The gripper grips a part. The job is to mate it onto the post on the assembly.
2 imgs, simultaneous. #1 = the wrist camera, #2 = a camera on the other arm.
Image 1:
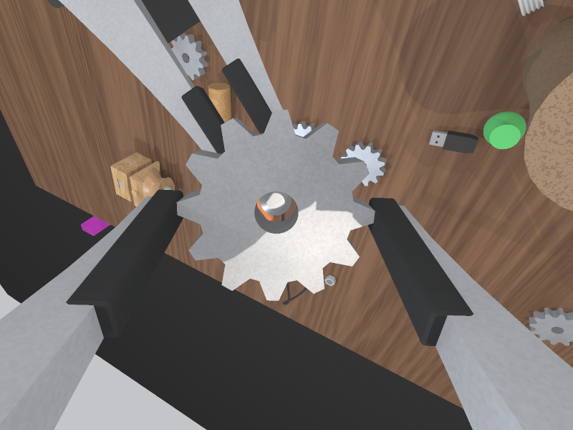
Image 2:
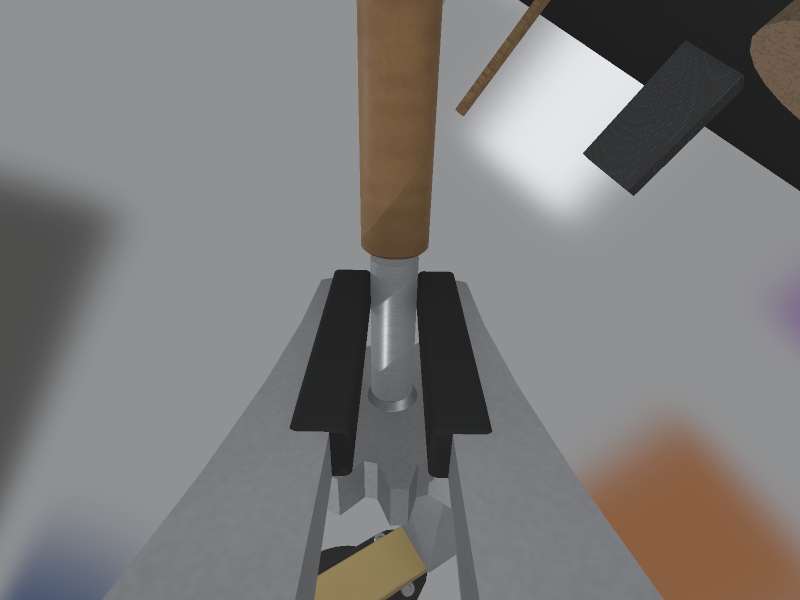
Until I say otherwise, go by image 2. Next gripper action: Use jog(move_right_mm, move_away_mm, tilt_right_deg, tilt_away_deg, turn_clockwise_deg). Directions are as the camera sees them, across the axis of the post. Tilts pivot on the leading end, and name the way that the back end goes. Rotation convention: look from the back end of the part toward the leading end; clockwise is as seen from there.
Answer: jog(-0.1, -0.4, 0, 0, 0)

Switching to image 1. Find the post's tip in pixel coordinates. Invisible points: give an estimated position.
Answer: (275, 202)

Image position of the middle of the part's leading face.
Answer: (276, 203)

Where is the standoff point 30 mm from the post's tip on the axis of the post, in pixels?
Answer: (272, 244)

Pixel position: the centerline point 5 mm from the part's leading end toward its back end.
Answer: (276, 208)

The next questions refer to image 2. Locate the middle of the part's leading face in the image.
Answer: (392, 394)

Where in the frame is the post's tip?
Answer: (391, 394)

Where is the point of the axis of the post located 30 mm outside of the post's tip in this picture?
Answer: (389, 493)

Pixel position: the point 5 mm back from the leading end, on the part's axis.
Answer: (392, 412)

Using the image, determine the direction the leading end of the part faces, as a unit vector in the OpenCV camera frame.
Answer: [0.02, -0.87, -0.49]

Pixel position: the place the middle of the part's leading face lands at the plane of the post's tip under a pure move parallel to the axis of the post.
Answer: (392, 393)

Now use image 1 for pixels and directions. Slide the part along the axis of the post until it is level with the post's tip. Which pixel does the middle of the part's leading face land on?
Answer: (276, 202)

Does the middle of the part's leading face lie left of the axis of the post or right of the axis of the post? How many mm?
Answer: right, 0.3 mm
